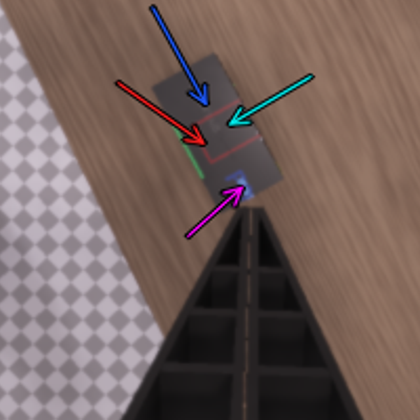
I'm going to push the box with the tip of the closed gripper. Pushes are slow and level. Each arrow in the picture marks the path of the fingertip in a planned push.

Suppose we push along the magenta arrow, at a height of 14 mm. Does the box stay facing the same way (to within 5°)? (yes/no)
no
